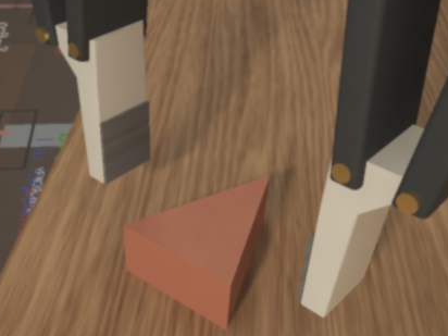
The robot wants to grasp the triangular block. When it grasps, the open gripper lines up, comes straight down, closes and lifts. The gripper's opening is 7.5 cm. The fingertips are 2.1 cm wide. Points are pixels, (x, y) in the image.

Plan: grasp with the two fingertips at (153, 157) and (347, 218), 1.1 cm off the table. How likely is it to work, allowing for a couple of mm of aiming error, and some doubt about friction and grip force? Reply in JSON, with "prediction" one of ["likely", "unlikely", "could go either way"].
{"prediction": "likely"}
